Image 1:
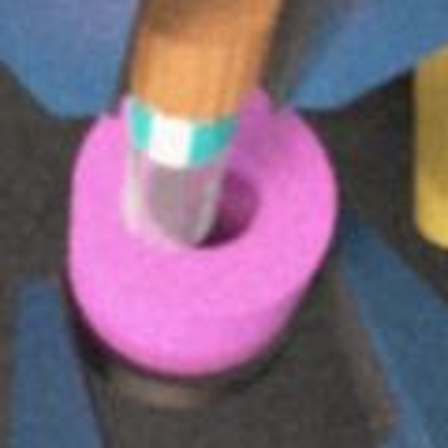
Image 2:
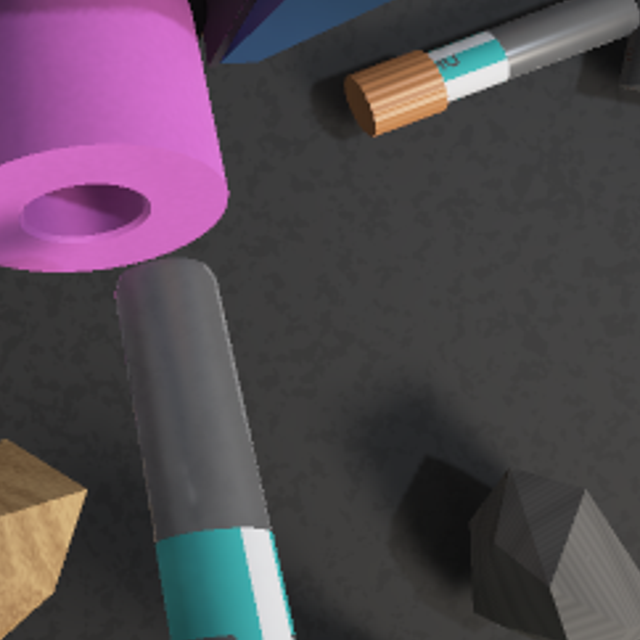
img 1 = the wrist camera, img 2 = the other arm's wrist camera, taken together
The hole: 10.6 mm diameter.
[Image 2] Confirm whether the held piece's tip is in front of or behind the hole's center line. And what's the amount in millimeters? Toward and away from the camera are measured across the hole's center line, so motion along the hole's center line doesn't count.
2.4 mm in front
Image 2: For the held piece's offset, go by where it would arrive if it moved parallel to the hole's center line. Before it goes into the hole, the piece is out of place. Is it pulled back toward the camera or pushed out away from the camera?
Pulled back
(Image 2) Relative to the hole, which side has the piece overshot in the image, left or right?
Right
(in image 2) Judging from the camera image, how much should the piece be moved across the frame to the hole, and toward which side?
5.8 mm toward the left
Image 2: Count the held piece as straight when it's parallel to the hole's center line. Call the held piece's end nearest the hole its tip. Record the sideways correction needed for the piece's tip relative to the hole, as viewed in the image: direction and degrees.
Right, 2°
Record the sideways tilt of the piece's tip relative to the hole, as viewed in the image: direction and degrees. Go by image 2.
Left, 2°
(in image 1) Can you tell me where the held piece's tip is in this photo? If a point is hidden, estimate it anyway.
(168, 210)
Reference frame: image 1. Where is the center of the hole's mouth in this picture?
(204, 193)
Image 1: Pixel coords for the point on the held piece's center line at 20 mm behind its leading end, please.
(182, 118)
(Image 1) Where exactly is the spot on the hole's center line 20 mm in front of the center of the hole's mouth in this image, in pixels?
(228, 103)
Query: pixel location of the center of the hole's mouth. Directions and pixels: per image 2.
(84, 215)
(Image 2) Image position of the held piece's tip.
(163, 276)
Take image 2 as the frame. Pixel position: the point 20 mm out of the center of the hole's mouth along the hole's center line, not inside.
(112, 445)
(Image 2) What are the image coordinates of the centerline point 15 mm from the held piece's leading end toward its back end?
(199, 464)
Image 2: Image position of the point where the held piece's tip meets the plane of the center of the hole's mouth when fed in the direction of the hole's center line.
(150, 194)
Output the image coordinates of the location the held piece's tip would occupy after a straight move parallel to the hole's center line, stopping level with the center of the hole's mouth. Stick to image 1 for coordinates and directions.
(161, 239)
